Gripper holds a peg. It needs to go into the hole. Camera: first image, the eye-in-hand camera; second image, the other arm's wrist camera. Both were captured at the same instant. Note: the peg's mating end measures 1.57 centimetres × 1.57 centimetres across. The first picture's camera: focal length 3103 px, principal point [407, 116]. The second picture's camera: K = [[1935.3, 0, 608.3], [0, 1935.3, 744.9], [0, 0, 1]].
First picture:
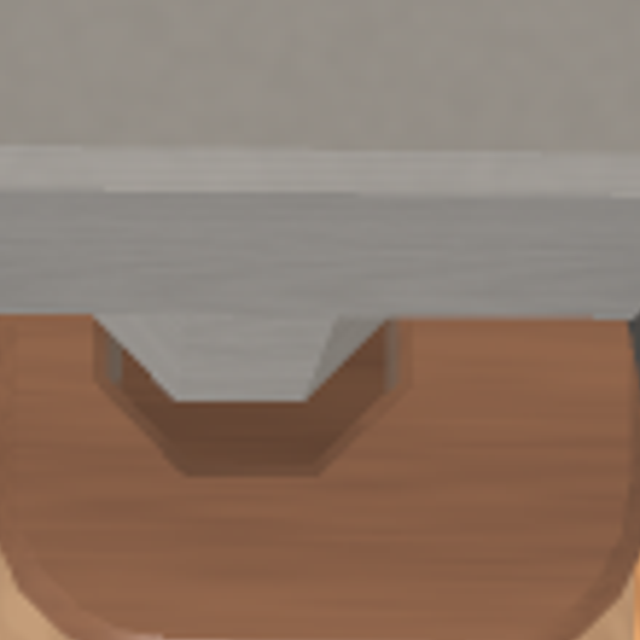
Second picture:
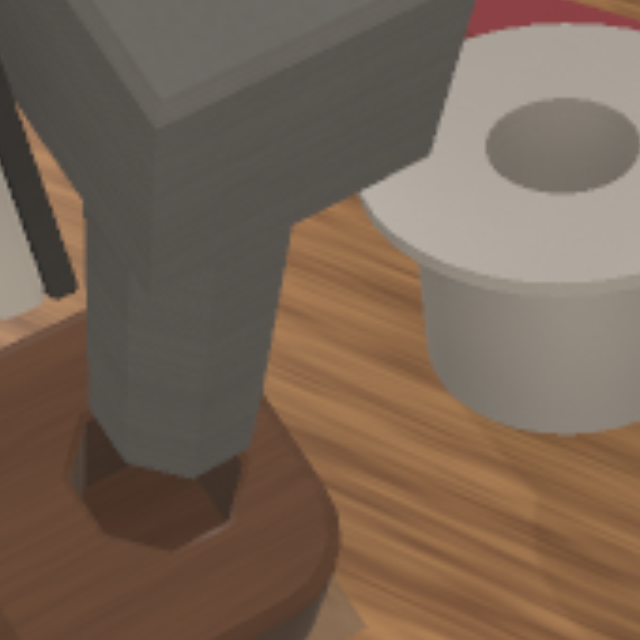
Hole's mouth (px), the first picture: [254, 316]
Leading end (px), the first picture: [240, 251]
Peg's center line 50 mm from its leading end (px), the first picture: [285, 12]
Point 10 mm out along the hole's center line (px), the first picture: [254, 290]
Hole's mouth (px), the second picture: [157, 469]
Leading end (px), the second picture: [177, 398]
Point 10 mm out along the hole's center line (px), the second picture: [162, 430]
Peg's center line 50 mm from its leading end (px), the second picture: [198, 124]
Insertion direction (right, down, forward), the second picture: [-0.26, 0.26, 0.93]
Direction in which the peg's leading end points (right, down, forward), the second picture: [-0.24, 0.24, 0.94]
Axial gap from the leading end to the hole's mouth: 18.2 mm
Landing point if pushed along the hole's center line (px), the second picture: [167, 471]
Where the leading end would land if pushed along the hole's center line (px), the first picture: [241, 303]
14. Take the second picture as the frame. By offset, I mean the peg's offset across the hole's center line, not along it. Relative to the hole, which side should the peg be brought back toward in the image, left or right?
Left
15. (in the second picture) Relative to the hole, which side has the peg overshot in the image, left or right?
Right
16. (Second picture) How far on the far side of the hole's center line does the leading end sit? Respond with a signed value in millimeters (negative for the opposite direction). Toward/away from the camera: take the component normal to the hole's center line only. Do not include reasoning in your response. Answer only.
-0.1
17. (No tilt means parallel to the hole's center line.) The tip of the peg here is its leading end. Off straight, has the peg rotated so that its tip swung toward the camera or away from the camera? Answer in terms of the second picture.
Away from the camera
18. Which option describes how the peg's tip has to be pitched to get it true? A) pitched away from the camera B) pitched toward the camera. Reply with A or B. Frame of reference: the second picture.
B
